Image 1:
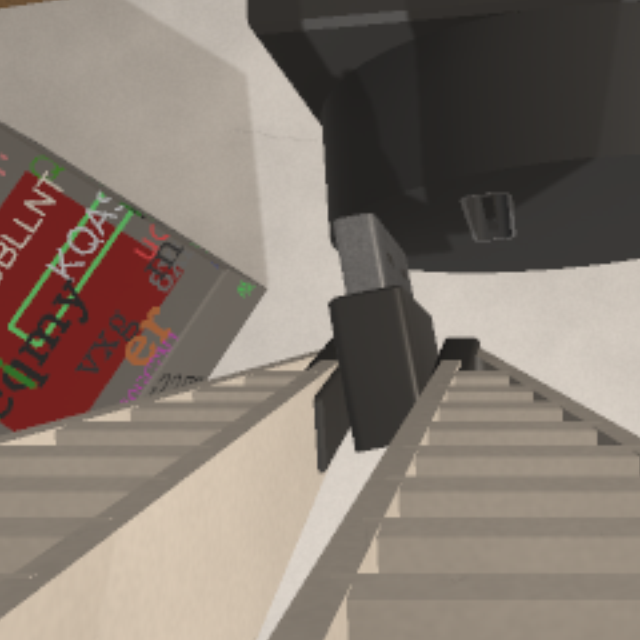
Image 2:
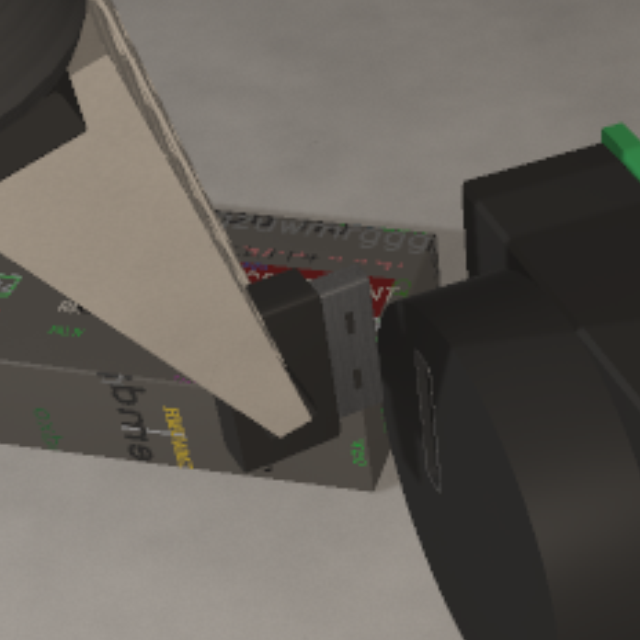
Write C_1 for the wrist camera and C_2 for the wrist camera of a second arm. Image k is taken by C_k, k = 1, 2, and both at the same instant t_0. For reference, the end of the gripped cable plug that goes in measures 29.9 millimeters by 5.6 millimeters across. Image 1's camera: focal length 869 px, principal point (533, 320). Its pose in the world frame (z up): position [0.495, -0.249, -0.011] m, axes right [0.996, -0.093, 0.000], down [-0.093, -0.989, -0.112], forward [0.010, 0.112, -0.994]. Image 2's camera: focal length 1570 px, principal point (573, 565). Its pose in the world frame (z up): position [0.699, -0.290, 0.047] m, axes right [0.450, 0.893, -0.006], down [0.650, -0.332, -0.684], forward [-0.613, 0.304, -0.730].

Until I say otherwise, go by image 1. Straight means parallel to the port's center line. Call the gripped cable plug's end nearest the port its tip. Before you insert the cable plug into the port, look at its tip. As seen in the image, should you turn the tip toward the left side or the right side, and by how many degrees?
The right side, 6.1 degrees
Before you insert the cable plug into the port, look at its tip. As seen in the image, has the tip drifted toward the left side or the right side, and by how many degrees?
The left side, 6.1 degrees
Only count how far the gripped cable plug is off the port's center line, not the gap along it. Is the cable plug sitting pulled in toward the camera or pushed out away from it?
Pulled in toward the camera, 8.3 mm.
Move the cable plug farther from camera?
Yes
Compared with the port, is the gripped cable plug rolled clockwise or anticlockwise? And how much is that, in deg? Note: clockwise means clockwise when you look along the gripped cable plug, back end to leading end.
0.0 deg
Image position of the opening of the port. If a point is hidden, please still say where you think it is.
(490, 219)
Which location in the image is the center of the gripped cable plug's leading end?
(372, 238)
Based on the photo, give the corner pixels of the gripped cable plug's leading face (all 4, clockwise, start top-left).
(330, 219), (372, 210), (406, 253), (372, 260)
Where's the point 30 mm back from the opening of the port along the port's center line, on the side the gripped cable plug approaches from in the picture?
(507, 407)
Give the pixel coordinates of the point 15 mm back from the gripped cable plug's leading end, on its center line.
(391, 337)
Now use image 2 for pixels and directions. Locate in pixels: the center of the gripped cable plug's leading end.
(370, 334)
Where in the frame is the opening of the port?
(428, 423)
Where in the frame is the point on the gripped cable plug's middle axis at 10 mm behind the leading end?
(322, 353)
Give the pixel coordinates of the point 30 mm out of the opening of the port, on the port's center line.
(274, 474)
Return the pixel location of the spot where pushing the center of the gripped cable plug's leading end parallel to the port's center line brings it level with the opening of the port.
(388, 328)
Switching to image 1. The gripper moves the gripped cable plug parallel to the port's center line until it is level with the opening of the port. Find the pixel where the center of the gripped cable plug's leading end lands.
(371, 215)
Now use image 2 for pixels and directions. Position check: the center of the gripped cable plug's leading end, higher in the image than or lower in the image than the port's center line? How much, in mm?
18.9 mm higher
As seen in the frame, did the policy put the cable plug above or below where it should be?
Above
